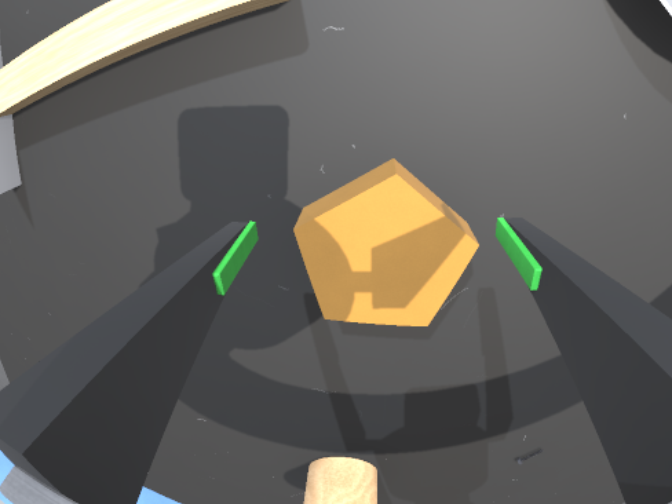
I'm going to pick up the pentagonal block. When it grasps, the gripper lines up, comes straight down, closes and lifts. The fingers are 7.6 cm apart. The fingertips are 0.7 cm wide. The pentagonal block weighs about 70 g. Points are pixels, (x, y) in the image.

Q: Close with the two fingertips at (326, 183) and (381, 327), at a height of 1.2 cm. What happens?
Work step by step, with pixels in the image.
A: Way in: clear.
The fingers overlap it by 1.0 cm from their tips.
Width at the pads: 5.8 cm
Once gripped, the pads press on it about 20° from head-on.
Weight: about 70 g
Center of mass: (383, 252), 1.3 cm horizontally from the middle of where it's gripped
The pads can hold that.
Answer: It's held firmly, and lifts cleanly.
